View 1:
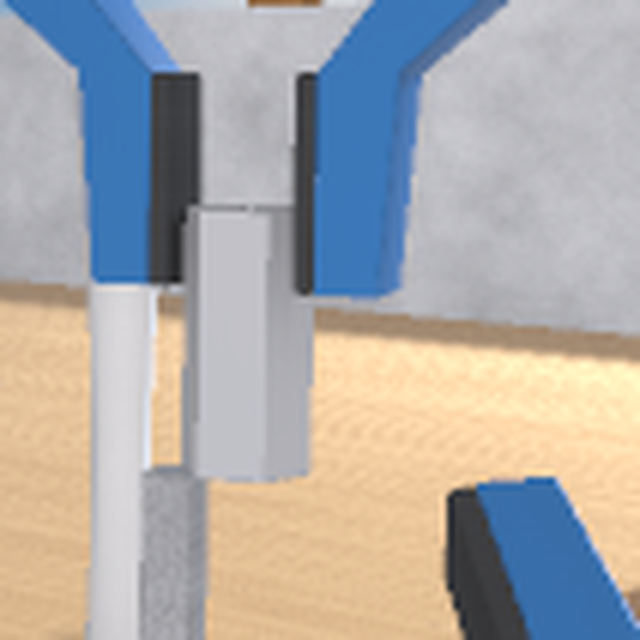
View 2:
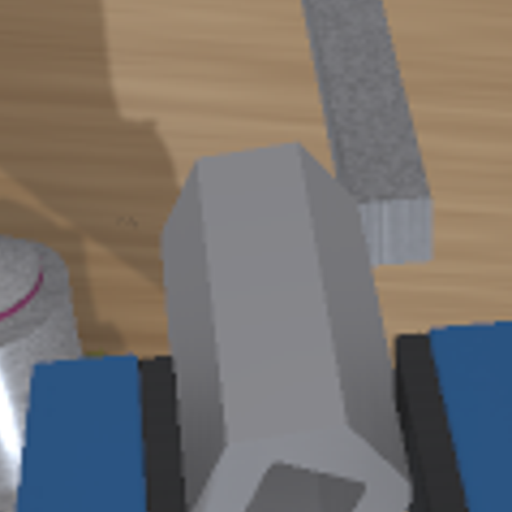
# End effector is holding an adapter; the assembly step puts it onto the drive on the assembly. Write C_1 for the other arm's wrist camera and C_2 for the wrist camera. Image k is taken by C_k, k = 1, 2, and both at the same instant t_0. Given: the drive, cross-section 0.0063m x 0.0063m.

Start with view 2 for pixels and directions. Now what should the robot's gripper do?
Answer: Twist the adapter 24 degrees counterclockwise, as seen from its rear end. Shift the adapter 10 mm right and 6 mm to the far side. Then slide it straight on.
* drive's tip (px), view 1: [175, 471]
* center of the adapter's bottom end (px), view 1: [245, 470]
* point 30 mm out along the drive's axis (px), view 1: [178, 220]
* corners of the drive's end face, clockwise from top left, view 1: [140, 473], [161, 463], [209, 468], [189, 479]
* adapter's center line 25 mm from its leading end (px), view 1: [248, 252]
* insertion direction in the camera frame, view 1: [-0.01, 1.00, 0.07]
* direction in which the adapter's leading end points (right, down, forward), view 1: [-0.01, 1.00, 0.07]
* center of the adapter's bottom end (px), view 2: [258, 216]
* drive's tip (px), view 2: [392, 232]
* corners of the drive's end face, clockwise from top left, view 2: [351, 204], [432, 197], [432, 261], [352, 268]
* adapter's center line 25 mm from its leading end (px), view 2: [292, 453]
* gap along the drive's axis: 2 mm
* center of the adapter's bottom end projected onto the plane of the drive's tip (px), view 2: [256, 200]
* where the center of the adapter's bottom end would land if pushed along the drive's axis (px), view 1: [245, 487]

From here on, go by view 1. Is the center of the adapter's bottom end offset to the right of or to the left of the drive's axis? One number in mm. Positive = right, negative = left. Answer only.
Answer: 8
